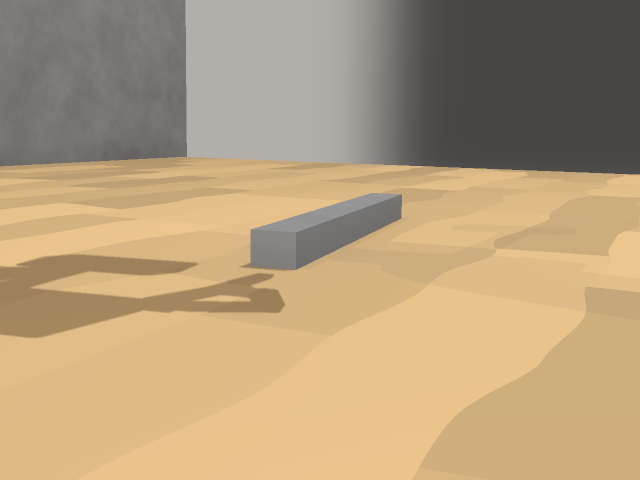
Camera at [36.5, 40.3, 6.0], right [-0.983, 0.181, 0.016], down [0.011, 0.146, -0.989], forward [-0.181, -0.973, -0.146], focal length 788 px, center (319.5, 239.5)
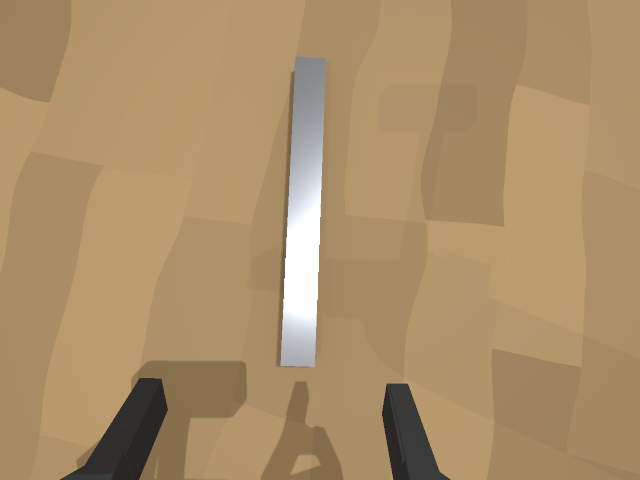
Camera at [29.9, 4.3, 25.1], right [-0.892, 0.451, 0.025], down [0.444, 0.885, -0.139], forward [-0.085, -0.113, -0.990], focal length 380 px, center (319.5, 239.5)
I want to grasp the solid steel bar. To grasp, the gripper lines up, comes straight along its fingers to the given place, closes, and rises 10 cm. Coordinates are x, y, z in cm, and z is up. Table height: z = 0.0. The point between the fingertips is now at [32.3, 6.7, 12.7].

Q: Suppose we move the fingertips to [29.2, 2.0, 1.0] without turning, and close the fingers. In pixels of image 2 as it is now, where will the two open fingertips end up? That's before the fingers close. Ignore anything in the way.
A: [250, 254] and [357, 257]

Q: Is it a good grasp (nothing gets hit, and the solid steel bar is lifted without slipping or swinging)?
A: Yes.
